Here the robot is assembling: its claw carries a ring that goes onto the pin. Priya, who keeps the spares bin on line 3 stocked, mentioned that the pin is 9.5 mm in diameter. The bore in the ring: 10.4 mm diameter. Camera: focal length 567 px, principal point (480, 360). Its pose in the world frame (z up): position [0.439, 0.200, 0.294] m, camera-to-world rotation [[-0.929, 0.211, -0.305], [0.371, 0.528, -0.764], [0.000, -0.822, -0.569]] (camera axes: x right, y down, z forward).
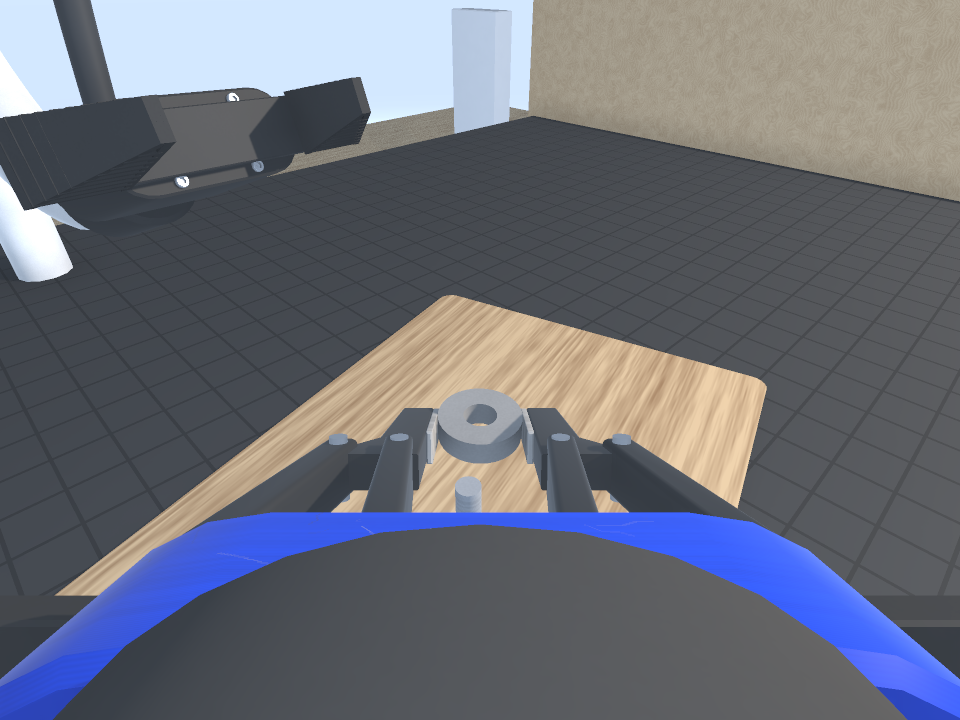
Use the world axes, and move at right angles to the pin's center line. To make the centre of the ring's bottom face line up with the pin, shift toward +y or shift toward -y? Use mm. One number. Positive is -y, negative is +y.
6.4
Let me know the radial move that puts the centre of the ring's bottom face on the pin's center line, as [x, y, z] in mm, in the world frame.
[1.8, -6.4, 0.0]
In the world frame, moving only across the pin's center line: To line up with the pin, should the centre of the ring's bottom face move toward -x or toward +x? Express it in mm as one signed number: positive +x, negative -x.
1.8
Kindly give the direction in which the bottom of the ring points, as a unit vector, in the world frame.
[0.02, -0.02, -1.00]
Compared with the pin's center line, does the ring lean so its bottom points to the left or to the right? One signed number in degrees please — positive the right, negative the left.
-2
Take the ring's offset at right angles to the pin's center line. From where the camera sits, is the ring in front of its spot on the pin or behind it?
in front
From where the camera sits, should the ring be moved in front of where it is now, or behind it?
behind
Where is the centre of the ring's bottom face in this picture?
(479, 434)
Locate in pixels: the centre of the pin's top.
(468, 486)
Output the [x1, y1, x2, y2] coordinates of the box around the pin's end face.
[454, 476, 481, 496]
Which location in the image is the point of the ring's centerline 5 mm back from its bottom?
(480, 422)
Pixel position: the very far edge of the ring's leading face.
(479, 407)
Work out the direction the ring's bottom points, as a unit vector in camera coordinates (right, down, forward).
[-0.03, 0.82, 0.58]
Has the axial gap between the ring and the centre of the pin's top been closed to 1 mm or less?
no
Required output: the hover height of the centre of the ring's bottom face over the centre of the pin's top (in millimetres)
29.3 mm
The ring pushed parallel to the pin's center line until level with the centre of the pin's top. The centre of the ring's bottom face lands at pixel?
(479, 497)
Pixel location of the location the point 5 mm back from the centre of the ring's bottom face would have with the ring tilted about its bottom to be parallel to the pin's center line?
(479, 422)
